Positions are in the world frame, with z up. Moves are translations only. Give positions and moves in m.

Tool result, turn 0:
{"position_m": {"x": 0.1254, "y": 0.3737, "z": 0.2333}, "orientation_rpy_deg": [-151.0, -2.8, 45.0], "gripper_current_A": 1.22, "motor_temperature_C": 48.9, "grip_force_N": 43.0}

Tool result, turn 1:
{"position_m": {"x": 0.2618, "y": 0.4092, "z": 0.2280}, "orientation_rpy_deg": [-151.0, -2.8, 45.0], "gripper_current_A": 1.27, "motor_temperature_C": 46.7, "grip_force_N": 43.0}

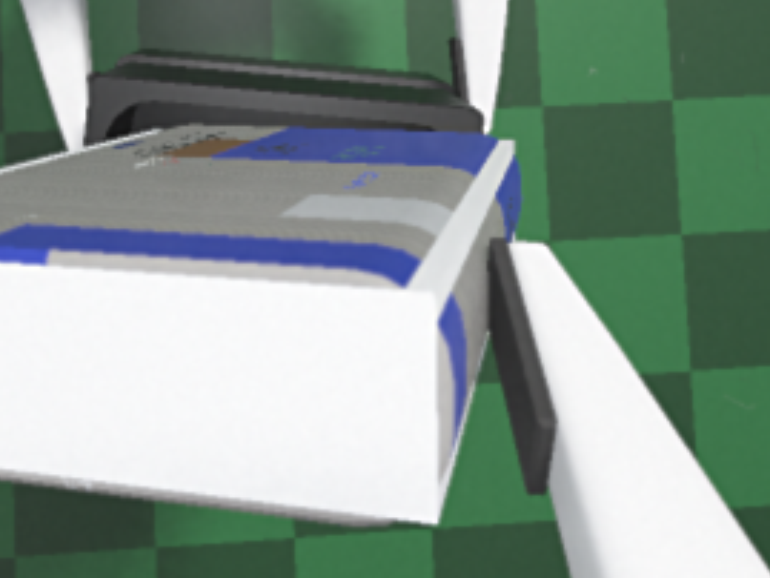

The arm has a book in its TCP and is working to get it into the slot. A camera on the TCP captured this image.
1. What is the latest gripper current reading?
1.27 A
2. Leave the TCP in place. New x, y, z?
{"x": 0.2618, "y": 0.4092, "z": 0.2280}
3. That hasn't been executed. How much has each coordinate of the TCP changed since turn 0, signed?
{"x": 0.1364, "y": 0.0355, "z": -0.0053}
